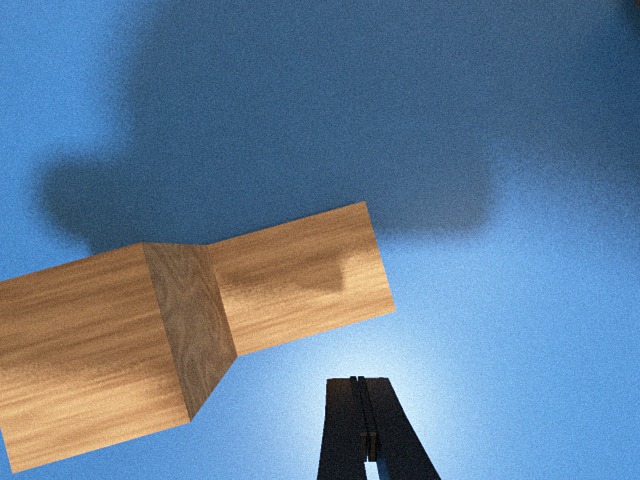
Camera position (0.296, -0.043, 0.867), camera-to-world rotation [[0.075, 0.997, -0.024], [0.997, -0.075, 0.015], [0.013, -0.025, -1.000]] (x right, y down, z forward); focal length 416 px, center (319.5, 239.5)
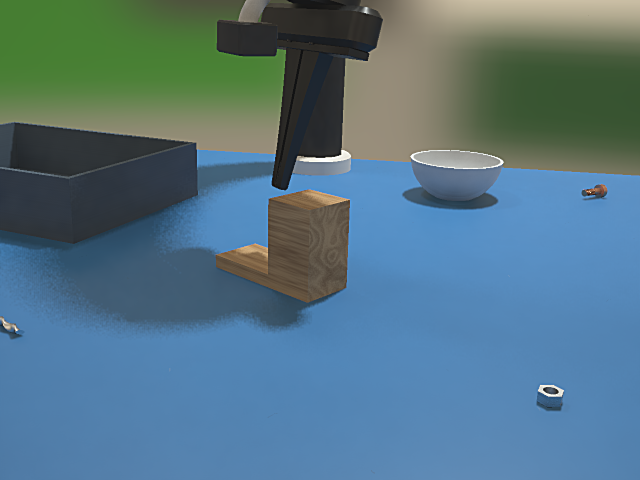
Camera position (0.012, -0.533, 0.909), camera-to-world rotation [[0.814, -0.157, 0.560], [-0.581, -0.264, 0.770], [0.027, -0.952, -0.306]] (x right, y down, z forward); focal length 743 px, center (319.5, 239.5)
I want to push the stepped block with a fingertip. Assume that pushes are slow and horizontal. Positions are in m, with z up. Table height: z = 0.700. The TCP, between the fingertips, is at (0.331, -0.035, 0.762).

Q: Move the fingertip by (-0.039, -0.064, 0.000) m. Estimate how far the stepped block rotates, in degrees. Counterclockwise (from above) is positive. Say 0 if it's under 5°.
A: 24

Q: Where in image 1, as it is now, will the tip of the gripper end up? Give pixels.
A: (91, 250)

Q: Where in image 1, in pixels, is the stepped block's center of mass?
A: (175, 317)

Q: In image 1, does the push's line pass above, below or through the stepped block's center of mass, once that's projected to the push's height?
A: Above it

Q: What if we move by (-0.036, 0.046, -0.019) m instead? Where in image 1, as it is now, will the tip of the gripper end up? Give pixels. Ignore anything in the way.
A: (491, 234)

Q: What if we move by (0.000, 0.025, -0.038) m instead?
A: (418, 344)

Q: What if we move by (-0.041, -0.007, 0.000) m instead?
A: (318, 227)

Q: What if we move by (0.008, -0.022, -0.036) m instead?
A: (282, 381)

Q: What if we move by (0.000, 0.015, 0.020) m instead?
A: (440, 414)

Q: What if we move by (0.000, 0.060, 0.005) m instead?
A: (605, 374)

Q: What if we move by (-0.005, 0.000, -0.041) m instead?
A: (343, 335)
